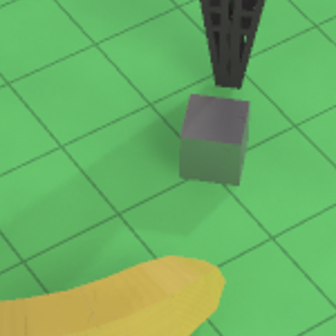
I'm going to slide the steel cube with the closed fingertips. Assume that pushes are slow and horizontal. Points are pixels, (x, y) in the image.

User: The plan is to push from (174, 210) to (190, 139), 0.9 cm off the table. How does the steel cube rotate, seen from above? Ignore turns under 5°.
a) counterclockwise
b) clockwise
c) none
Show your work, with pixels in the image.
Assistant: In the image, it goes mostly up.
The center of mass is at (214, 139).
The push's line passes left of the center of mass.
Pushing up, left of the center of mass, turns it clockwise.
Answer: b
